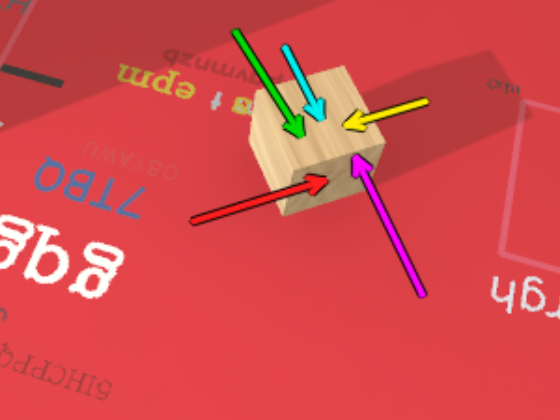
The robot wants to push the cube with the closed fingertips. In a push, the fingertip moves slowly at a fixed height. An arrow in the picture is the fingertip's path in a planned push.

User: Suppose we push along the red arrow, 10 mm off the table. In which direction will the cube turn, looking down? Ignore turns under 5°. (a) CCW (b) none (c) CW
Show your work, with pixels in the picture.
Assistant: The push goes from (193, 221) to (324, 180).
In the picture, it goes mostly right.
The center of mass is at (313, 141). Projected to the push's height, it's at (312, 145).
The push's line passes below the center of mass.
Pushing right, below the center of mass, turns it counterclockwise.
Answer: a
